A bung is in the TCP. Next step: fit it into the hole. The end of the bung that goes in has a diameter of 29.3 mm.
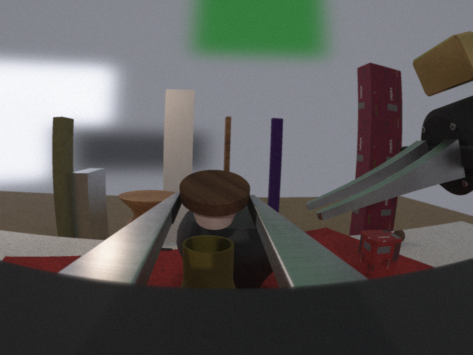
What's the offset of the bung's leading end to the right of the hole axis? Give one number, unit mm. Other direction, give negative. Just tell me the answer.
3.5
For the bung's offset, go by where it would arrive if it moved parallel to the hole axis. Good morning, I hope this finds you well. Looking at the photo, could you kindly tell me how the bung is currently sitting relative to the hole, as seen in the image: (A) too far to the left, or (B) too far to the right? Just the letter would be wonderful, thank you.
B
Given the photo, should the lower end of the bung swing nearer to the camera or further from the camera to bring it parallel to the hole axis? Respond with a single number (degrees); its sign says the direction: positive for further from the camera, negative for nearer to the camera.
-20
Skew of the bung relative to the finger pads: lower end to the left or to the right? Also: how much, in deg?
0°
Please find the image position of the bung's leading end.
(214, 218)
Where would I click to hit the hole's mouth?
(208, 243)
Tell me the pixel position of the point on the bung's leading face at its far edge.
(214, 208)
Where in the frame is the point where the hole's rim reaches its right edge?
(231, 243)
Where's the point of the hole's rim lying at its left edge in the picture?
(184, 243)
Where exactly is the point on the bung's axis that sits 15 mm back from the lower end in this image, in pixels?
(214, 197)
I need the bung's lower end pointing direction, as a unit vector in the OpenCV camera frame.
[-0.06, 0.89, 0.44]
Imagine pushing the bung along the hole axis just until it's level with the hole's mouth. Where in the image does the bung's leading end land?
(213, 242)
